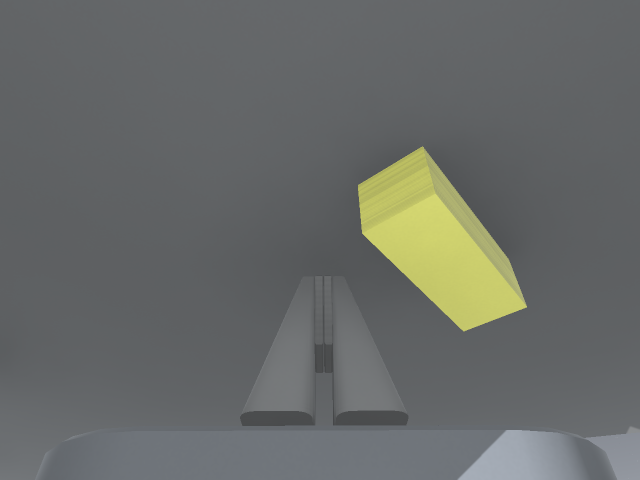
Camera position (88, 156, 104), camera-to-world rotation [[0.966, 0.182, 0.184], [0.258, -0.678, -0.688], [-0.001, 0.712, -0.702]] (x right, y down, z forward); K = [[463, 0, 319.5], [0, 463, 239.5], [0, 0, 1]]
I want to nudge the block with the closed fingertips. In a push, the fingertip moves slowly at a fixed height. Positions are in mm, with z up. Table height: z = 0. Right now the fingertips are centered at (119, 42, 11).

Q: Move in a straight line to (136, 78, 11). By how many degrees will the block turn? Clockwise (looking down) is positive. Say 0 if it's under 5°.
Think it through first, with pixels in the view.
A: The push goes from (323, 291) to (414, 224).
In the view, it goes mostly right.
The center of mass is at (445, 248).
The push's line passes above the center of mass.
Pushing right, above the center of mass, turns it clockwise.
Answer: 35
